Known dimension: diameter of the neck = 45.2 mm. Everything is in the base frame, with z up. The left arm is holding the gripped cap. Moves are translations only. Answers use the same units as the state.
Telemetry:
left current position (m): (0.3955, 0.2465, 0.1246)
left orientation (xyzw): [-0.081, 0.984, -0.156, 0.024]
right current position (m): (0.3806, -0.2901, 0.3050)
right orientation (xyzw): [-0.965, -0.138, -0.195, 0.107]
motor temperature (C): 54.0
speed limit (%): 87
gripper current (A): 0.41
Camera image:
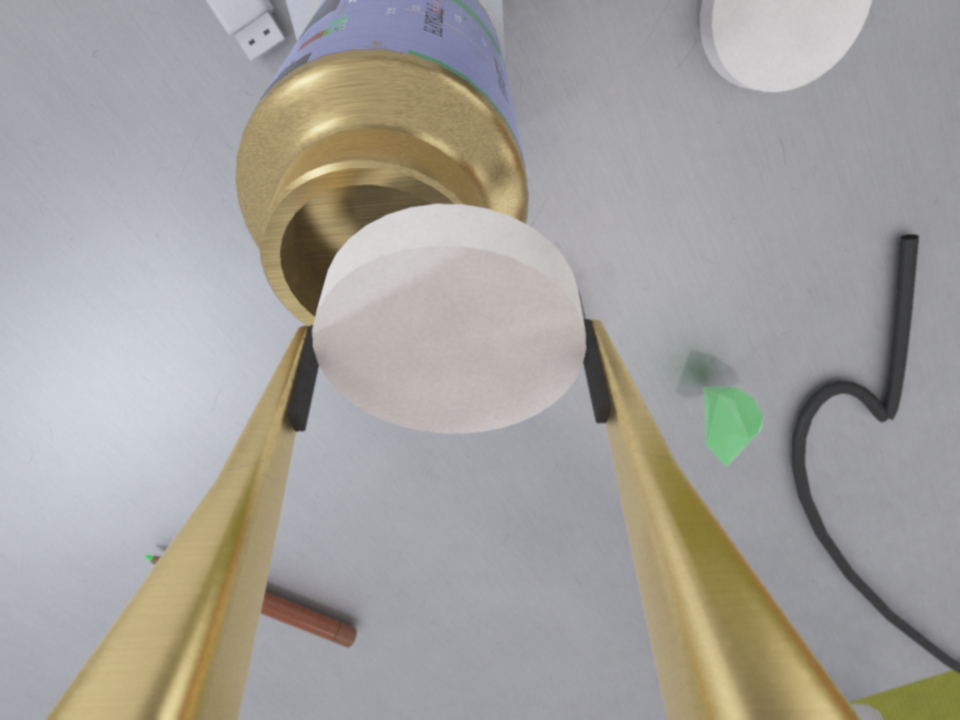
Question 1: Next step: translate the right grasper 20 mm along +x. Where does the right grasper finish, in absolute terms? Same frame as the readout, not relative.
(0.4006, -0.2901, 0.3050)
